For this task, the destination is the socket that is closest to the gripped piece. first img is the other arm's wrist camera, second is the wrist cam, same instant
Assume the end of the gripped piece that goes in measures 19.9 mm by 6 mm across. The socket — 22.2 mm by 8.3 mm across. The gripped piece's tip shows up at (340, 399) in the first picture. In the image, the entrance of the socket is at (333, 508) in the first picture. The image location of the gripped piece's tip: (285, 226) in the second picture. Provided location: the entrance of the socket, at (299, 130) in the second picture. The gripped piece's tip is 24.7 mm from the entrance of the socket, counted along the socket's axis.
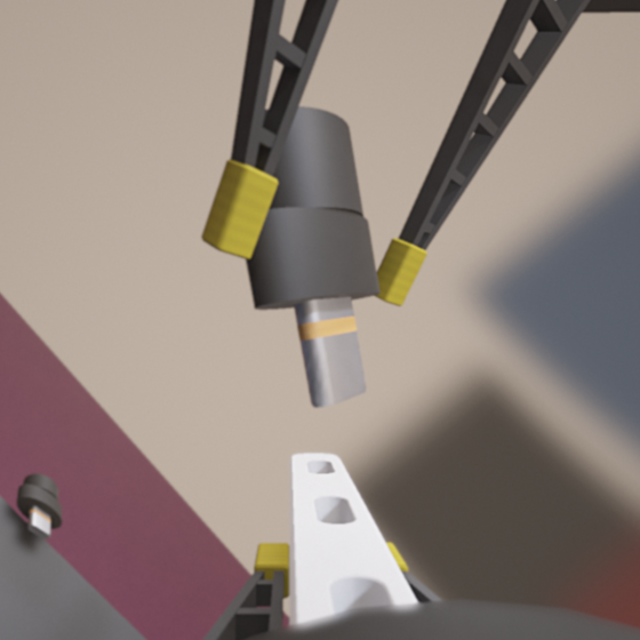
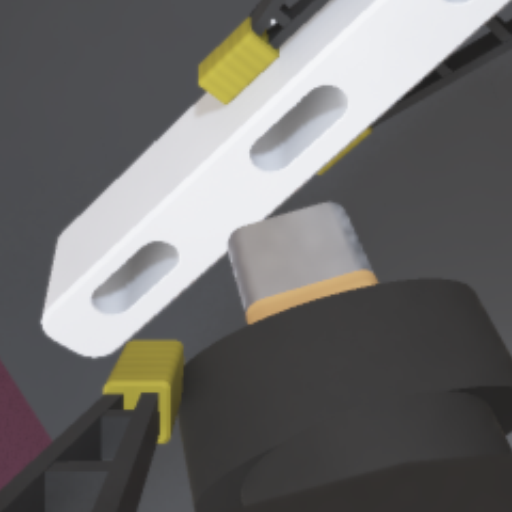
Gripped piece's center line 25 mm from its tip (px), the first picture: (322, 293)
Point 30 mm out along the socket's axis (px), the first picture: (333, 377)
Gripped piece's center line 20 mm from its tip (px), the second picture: (321, 323)
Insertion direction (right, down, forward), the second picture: [-0.09, -0.48, 0.87]
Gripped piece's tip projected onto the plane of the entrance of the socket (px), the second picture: (273, 139)
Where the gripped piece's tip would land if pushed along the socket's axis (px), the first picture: (340, 502)
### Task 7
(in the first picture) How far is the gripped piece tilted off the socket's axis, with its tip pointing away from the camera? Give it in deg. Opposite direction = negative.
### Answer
4
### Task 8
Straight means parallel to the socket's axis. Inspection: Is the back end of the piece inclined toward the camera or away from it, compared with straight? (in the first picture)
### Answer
The back end is inclined 4° toward the camera.
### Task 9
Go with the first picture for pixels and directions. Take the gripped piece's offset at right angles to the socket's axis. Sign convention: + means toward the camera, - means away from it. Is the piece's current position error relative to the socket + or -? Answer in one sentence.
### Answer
The error is -.
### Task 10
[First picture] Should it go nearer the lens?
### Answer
Yes
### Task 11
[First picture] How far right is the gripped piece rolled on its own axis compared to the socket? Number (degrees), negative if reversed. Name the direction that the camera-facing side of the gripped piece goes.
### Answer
-37
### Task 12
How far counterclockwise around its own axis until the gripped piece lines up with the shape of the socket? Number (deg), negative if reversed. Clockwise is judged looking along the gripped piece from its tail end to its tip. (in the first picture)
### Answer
37
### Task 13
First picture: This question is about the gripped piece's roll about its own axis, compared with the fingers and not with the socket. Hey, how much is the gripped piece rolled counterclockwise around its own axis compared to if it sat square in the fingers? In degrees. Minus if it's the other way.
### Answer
8
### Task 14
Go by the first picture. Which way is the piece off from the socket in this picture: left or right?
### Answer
right
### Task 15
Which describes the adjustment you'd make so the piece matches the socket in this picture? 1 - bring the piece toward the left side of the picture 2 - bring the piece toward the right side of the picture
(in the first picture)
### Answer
1
